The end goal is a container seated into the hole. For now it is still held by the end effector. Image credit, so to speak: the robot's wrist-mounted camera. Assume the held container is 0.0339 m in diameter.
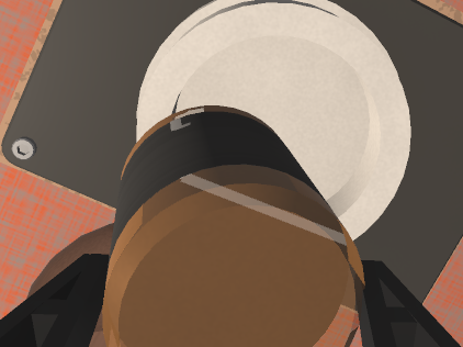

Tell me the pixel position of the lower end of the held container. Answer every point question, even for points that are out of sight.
(209, 186)
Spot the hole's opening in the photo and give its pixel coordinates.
(275, 141)
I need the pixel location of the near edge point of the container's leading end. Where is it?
(208, 113)
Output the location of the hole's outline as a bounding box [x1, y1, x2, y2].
[168, 35, 379, 238]
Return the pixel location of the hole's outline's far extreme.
(273, 239)
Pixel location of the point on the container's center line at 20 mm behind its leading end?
(220, 230)
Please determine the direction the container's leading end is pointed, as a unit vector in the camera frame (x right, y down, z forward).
[-0.22, -0.22, 0.95]
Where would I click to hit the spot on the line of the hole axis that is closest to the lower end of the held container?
(276, 144)
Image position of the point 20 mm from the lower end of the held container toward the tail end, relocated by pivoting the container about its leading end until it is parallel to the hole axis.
(201, 232)
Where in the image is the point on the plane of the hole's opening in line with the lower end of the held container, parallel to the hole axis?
(209, 182)
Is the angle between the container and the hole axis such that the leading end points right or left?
left
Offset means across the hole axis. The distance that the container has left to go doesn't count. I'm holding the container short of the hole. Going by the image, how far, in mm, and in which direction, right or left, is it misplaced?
13.1 mm, left
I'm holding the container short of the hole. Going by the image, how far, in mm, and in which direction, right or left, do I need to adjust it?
13.1 mm, right
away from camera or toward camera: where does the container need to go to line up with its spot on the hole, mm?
toward camera, 8.6 mm
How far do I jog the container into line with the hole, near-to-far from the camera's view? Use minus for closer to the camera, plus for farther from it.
-8.6 mm
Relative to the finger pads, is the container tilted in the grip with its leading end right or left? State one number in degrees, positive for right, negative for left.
-12
